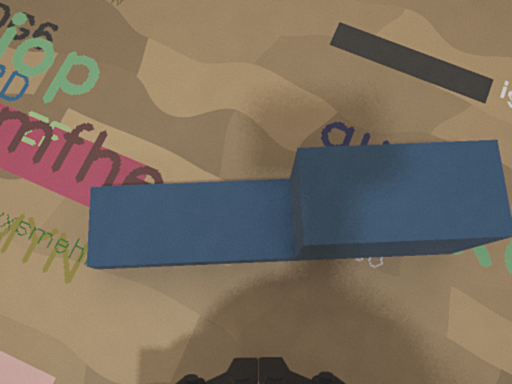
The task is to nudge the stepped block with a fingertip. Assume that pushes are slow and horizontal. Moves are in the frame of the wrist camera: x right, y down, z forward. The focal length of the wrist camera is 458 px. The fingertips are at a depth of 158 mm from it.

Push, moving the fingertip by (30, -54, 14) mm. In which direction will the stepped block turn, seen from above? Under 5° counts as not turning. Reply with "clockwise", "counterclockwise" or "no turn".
no turn

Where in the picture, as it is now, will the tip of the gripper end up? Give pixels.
(338, 216)
